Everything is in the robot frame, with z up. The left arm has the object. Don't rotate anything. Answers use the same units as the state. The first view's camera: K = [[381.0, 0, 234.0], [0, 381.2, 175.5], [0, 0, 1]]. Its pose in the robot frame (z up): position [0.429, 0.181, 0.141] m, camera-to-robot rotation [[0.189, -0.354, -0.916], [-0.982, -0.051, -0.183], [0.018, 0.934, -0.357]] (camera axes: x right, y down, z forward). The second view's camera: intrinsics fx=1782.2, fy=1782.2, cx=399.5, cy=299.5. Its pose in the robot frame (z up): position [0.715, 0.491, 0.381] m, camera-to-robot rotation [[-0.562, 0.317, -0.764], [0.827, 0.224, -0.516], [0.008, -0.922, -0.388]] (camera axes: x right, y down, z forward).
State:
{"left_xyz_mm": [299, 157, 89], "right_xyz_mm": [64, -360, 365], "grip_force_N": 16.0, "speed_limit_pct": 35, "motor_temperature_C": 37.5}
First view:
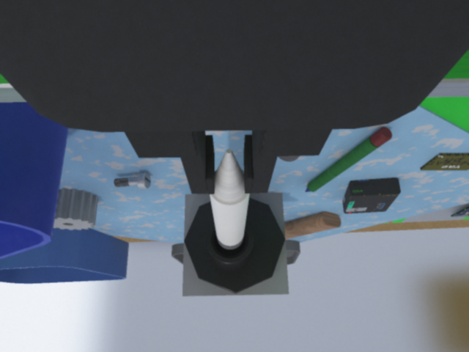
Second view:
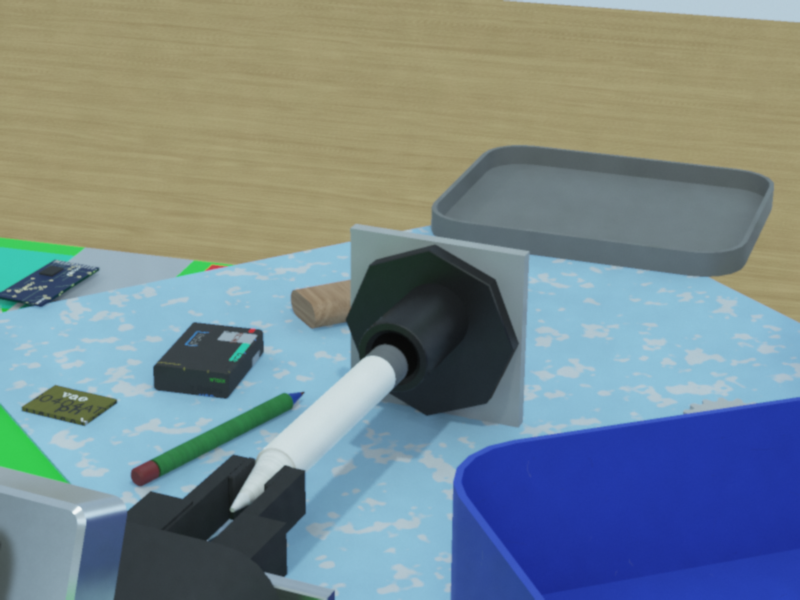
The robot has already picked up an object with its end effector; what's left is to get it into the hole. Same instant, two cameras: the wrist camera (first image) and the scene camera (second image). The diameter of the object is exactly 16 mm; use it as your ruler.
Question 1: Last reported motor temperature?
37.5 C
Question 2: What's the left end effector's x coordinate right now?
299 mm
